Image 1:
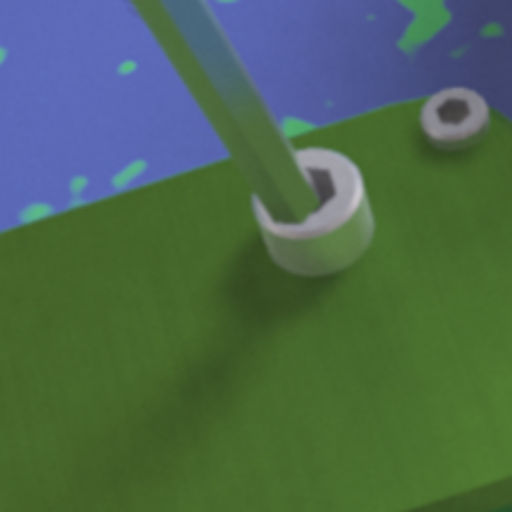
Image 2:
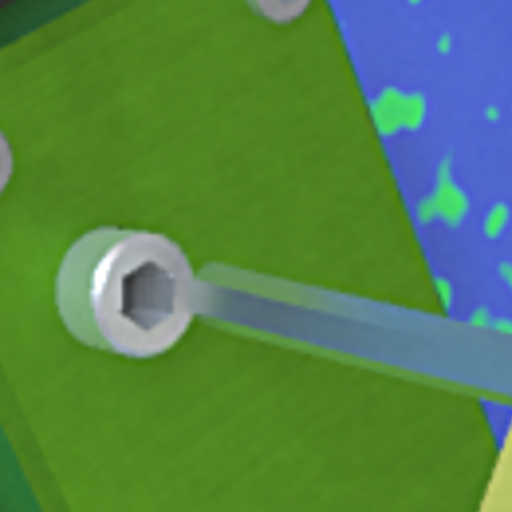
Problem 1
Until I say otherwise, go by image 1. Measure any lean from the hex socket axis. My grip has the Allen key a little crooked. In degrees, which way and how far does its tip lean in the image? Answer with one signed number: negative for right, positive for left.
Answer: -8°
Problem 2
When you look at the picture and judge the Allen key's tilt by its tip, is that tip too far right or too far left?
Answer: The tip is too far right.
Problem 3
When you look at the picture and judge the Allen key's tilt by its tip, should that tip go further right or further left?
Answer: The tip should go further left.
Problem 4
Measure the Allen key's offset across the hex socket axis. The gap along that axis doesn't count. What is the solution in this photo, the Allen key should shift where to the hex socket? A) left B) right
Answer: B
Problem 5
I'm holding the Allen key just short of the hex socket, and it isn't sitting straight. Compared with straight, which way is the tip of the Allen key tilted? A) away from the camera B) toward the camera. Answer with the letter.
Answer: A
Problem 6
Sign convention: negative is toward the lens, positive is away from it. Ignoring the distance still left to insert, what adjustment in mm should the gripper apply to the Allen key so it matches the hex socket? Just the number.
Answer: 3.0
